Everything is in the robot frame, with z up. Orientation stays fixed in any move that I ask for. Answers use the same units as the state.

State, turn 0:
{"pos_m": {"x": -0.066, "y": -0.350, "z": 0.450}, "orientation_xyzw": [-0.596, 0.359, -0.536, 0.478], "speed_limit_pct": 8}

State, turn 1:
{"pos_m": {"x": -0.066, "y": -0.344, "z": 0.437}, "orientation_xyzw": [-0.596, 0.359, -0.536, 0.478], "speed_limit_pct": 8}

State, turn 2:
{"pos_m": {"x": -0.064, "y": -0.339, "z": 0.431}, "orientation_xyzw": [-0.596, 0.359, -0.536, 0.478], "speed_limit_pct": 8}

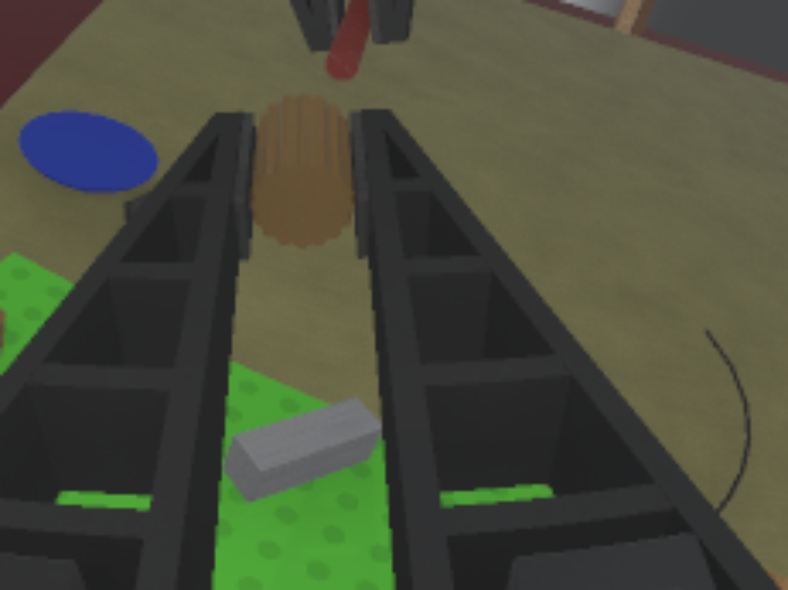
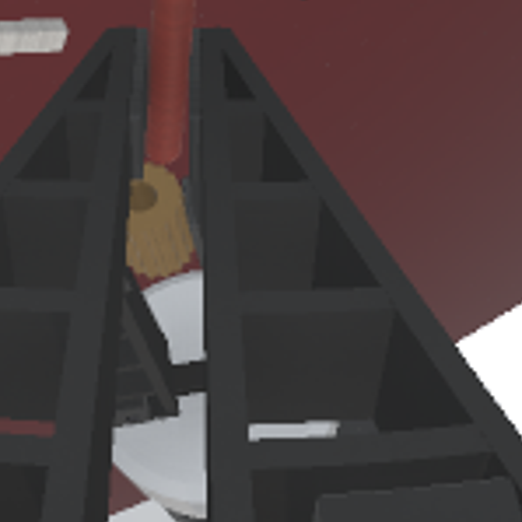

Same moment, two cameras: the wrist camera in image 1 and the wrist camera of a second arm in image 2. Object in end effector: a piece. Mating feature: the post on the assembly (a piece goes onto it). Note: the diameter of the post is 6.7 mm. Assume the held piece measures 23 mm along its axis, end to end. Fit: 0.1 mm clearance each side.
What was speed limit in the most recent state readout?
8%

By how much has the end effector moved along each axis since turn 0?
{"x": 0.002, "y": 0.011, "z": -0.019}

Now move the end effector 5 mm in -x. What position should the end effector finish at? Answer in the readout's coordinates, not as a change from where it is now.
{"x": -0.069, "y": -0.339, "z": 0.431}
